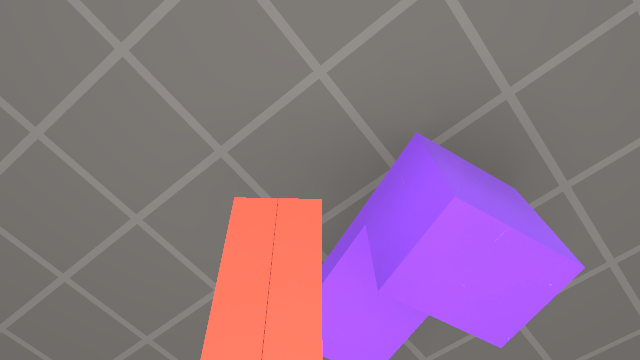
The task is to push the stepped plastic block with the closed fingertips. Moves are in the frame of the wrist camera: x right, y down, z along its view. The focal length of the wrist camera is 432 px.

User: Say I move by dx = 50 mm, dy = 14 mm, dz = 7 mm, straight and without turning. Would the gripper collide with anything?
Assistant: Yes

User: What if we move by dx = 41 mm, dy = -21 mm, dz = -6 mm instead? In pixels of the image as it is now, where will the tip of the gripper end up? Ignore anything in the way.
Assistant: [416, 146]
